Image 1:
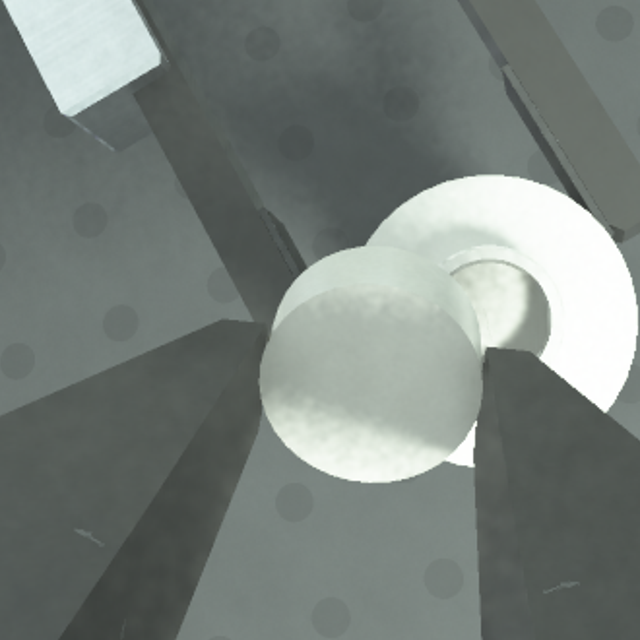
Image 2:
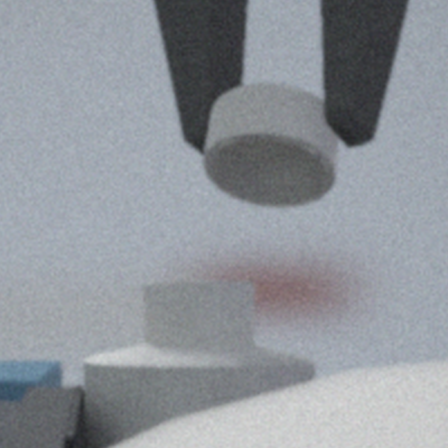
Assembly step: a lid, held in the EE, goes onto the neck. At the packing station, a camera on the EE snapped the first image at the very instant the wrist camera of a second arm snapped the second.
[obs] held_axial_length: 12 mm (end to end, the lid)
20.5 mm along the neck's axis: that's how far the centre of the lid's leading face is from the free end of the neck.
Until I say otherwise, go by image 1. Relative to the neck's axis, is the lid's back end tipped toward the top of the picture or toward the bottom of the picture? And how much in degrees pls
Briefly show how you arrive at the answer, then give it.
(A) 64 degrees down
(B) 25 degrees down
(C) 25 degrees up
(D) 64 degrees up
Leading end at (377, 341)
10 mm back along its center line: (371, 380)
If it were straight, that would be at (368, 343)
The difference has a component of 37.3 px toward the bottom of the picture
At about 8.83 px/mm, that's 37.3 / 8.83 = 4.2 mm
Its back end leans asin(4.2 / 10) = 25° that way, so its leading end points toward the top of the picture
So: B
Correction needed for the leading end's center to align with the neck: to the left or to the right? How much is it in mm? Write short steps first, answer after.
Leading end at (377, 341), neck at (489, 320)
Gap along the axis ≈ 20.5 mm
Pushed straight on, it lands at (391, 339)
Its miss has a component of 98.2 px to the left
Scale that way ≈ 7.22 px/mm
Offset = 98.2 / 7.22 = 13.6 mm
So: Right, 13.6 mm
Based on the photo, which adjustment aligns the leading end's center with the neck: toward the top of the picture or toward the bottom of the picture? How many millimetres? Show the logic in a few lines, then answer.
Leading end at (377, 341), neck at (489, 320)
Gap along the axis ≈ 20.5 mm
Pushed straight on, it lands at (391, 339)
Its miss has a component of 19.0 px toward the bottom of the picture
Scale that way ≈ 7.23 px/mm
Offset = 19.0 / 7.23 = 2.6 mm
So: Up, 2.6 mm
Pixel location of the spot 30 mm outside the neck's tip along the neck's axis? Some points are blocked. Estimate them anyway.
(489, 319)
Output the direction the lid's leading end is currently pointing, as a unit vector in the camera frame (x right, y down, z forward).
[0.04, -0.40, 0.92]
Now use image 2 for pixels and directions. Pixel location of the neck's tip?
(198, 282)
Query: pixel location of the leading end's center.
(269, 173)
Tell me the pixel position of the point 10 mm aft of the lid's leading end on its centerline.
(274, 131)
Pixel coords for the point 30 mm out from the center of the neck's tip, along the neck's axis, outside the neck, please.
(196, 128)
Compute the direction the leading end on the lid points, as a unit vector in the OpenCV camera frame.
[-0.19, 0.93, -0.31]
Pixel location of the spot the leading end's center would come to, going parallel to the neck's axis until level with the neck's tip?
(270, 281)
